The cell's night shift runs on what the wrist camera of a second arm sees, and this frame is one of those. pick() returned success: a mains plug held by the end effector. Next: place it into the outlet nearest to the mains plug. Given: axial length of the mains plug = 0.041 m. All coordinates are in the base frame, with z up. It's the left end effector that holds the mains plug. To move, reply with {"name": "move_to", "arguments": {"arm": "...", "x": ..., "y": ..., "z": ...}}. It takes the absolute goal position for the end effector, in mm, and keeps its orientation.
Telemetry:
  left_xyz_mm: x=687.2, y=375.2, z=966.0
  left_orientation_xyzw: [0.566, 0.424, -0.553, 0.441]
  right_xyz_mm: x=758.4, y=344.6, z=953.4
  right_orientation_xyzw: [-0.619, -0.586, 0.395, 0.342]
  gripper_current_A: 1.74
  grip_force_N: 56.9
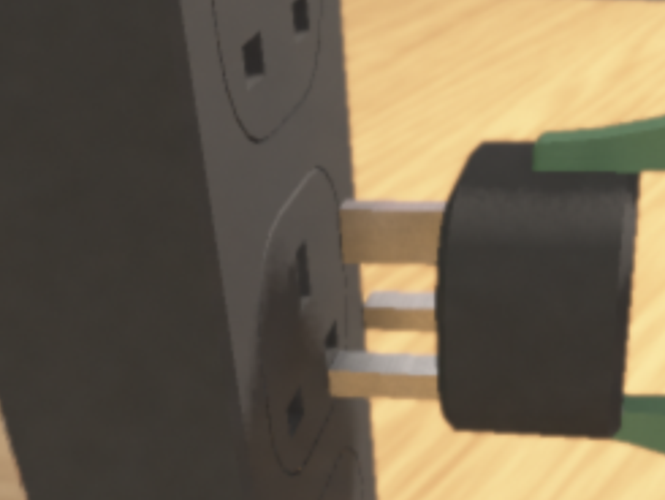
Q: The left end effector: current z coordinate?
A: 966.0 mm
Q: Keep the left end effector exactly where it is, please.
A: {"name": "move_to", "arguments": {"arm": "left", "x": 687.2, "y": 375.2, "z": 966.0}}
